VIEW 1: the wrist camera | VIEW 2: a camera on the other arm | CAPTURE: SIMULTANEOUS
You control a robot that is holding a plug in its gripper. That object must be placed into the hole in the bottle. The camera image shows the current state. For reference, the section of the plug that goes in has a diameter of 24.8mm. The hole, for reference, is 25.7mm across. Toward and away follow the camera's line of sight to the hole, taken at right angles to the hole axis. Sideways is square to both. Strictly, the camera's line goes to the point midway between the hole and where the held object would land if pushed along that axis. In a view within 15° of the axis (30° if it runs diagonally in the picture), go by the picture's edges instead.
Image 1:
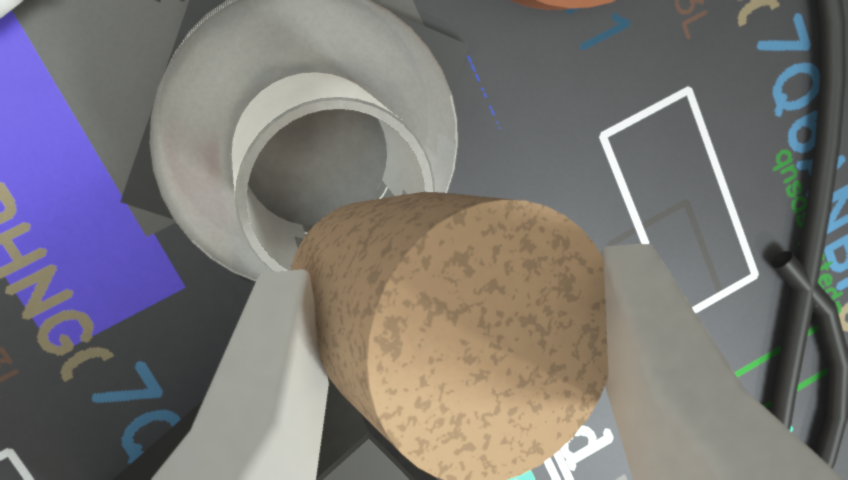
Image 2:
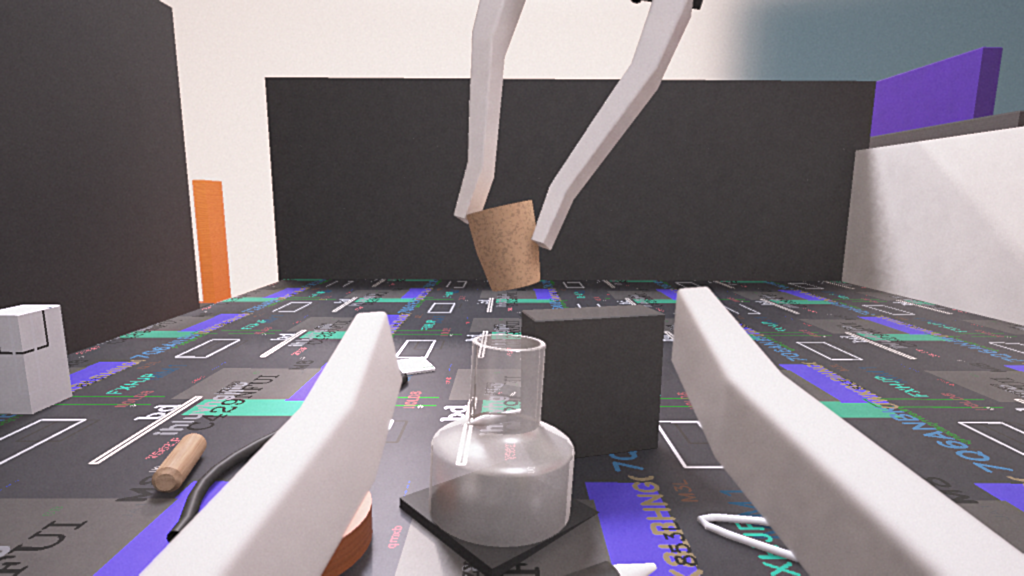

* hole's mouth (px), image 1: (337, 198)
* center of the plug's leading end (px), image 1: (366, 281)
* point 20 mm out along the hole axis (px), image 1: (358, 237)
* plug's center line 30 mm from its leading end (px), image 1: (493, 340)
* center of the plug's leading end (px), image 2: (516, 285)
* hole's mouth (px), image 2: (509, 341)
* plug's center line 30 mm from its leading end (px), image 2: (499, 211)
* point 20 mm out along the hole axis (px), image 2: (512, 291)
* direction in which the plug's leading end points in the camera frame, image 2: [0.21, 0.97, 0.12]
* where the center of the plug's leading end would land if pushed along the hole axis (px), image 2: (512, 339)
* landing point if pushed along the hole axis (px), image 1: (342, 231)
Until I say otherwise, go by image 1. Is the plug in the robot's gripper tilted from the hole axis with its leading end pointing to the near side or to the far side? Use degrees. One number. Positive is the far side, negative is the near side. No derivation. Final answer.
0.7
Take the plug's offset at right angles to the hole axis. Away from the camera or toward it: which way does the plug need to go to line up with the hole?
toward
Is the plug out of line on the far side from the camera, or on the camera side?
On the far side from the camera, 4.8 mm.
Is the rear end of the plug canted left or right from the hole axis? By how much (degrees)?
right, 15.8°
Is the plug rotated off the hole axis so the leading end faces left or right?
left
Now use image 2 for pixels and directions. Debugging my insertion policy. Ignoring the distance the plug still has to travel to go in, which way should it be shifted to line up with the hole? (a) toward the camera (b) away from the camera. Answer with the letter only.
a
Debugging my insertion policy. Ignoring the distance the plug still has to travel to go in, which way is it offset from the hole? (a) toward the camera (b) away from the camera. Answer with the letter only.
b
